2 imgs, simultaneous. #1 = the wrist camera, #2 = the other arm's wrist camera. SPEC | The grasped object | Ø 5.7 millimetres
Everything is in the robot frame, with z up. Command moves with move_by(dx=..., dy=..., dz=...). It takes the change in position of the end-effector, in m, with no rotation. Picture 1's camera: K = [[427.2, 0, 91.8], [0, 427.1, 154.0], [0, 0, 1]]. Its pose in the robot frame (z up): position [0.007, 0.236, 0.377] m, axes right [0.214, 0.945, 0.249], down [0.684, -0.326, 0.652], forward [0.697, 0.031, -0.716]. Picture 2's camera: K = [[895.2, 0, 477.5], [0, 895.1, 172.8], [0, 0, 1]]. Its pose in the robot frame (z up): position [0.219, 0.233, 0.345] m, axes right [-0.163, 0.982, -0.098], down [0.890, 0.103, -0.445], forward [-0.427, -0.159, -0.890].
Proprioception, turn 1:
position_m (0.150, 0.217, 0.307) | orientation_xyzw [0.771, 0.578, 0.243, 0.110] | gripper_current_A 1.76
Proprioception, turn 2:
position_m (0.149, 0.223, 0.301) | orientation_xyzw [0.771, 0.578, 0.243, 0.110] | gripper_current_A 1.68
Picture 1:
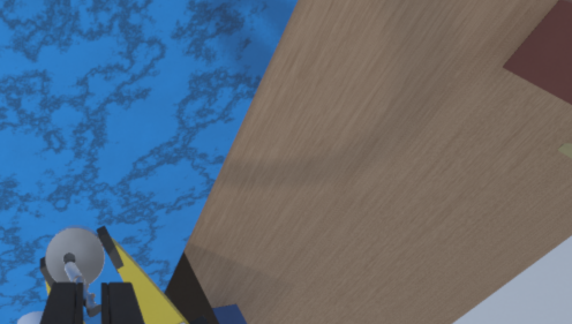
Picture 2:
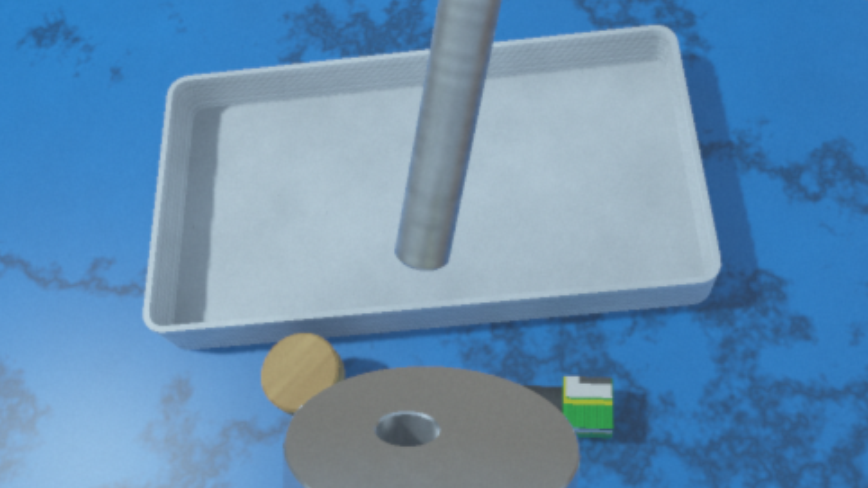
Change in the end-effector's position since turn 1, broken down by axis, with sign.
(-0.001, 0.006, -0.006)
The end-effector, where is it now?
(0.149, 0.223, 0.301)
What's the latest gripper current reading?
1.68 A
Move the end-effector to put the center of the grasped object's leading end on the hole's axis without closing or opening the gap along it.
move_by(dx=-0.001, dy=-0.001, dz=-0.001)
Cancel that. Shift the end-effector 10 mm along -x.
move_by(dx=-0.010, dy=0.000, dz=0.000)
